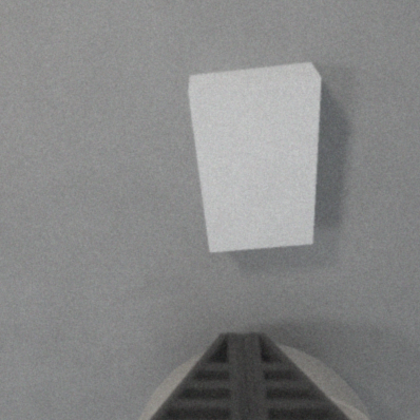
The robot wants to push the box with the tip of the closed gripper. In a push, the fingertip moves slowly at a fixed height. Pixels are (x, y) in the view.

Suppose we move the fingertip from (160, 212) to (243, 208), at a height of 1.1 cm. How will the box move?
It slides, and turns counterclockwise by about 30° (seen from above).

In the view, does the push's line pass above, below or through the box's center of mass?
Below it

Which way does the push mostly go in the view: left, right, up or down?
right
